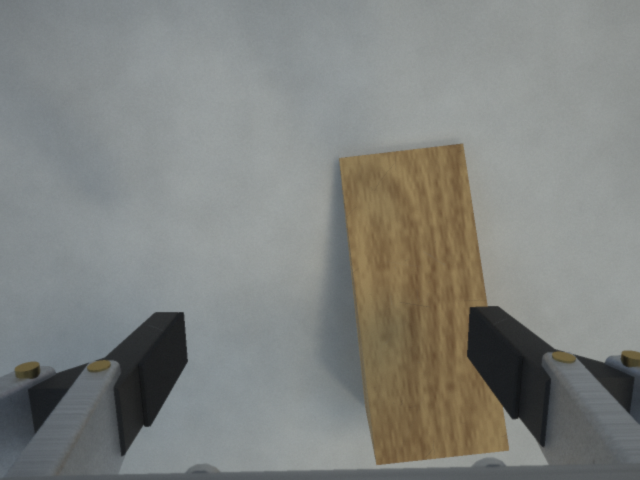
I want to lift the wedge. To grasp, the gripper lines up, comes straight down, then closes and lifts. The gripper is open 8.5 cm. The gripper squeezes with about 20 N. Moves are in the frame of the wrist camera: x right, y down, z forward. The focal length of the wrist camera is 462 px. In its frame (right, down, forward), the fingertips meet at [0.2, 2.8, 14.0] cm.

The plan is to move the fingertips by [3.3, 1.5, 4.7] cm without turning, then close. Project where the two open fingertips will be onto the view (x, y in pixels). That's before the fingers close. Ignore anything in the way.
[301, 350] and [512, 346]

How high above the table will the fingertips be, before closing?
1.3 cm

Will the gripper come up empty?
No

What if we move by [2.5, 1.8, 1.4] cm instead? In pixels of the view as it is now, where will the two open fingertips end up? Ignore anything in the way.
[272, 381] and [527, 376]

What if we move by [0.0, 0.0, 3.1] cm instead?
[210, 319] and [440, 315]

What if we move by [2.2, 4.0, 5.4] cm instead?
[276, 405] and [479, 401]

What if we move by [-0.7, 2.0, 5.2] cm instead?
[205, 358] and [410, 354]

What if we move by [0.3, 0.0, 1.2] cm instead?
[205, 328] and [464, 323]

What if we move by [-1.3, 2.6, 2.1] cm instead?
[166, 398] and [411, 393]
